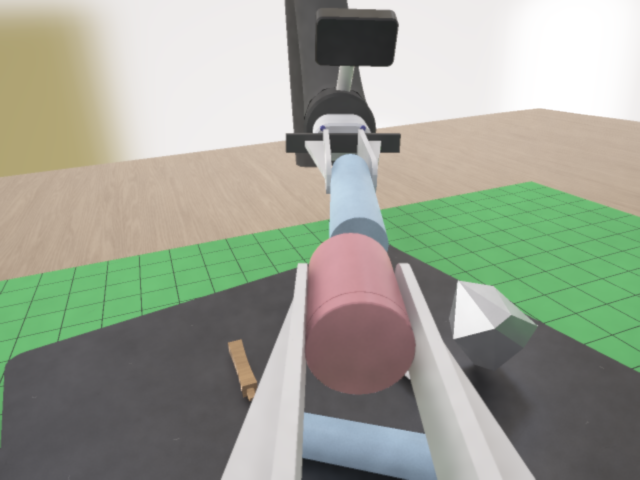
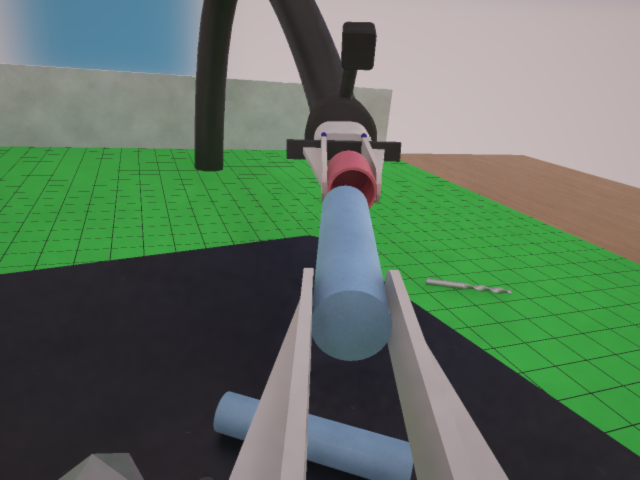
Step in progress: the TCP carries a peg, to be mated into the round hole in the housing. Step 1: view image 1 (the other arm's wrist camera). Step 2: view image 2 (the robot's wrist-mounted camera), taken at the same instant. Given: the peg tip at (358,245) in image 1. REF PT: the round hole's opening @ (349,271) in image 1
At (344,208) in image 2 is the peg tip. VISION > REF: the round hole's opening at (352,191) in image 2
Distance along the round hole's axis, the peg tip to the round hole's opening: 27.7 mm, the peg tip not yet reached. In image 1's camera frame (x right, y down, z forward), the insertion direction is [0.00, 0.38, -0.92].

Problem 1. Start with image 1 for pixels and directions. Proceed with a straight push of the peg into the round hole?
No. Move the peg 5 mm to the left and 2 mm nearer to the camera. Then guide it straight in.
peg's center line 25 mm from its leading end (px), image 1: (356,224)
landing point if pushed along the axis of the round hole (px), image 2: (342,193)
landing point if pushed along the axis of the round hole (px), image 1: (364,274)
